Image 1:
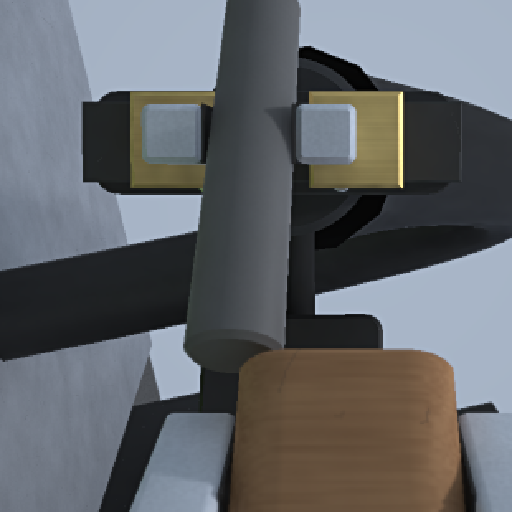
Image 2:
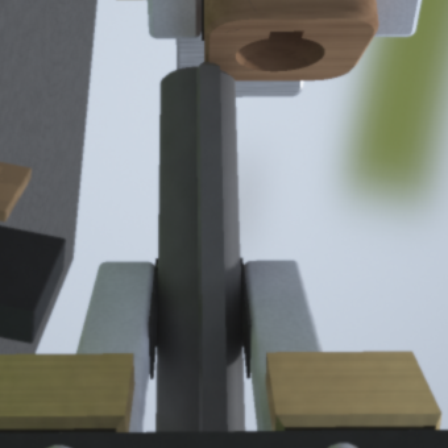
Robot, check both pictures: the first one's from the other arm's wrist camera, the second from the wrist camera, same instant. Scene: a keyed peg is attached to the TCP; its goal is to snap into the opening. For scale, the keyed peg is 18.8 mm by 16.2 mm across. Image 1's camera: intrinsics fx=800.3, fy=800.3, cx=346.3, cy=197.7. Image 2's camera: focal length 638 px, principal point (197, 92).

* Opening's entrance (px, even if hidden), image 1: (340, 387)
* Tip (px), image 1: (233, 356)
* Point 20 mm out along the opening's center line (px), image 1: (340, 280)
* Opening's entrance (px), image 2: (280, 55)
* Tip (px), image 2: (197, 78)
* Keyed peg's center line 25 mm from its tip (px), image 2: (198, 193)
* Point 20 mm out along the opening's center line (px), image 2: (285, 148)
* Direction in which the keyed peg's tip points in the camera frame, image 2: [-0.01, -0.94, 0.33]
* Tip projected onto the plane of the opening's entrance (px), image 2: (197, 66)
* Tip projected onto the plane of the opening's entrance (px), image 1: (232, 372)
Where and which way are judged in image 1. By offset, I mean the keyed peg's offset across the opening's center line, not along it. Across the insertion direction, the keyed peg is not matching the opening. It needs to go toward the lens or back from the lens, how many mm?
Back from the lens, 4.7 mm.
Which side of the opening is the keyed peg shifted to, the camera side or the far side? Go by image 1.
The camera side, 4.7 mm.
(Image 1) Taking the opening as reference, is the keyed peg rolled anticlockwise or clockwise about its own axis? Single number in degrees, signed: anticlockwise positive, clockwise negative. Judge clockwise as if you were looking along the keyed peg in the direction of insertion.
-13
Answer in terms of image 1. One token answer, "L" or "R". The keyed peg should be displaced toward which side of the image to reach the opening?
R
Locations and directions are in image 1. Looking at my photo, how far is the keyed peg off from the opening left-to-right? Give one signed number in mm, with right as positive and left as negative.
-17.6 mm
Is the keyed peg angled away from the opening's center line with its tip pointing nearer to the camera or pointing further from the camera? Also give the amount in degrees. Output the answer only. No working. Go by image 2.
0°
